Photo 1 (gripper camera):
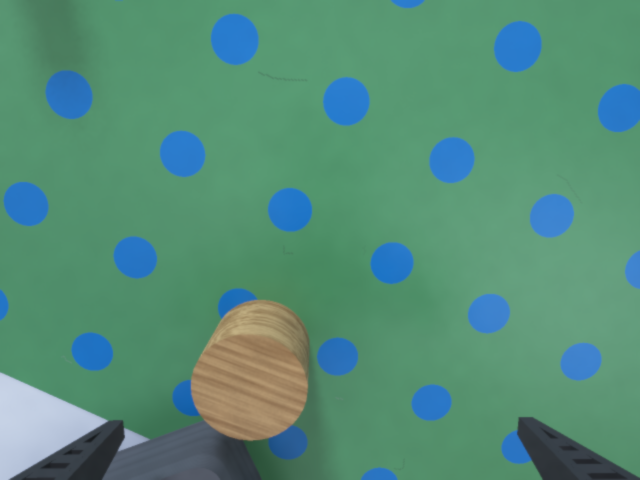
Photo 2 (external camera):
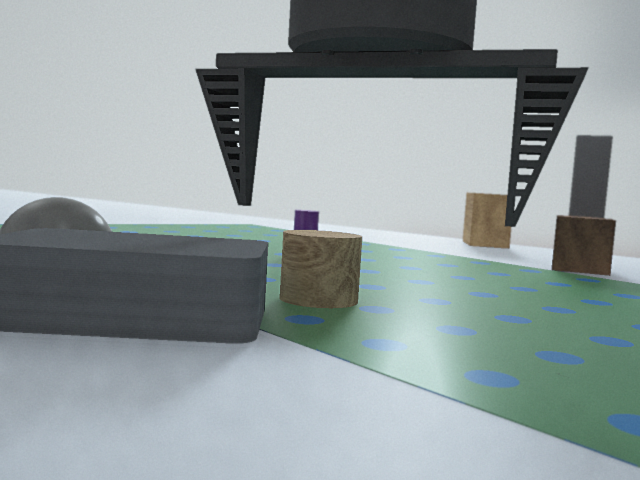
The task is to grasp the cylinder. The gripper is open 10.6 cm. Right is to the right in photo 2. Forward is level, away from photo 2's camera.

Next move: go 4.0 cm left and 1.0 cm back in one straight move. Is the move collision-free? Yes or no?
Yes
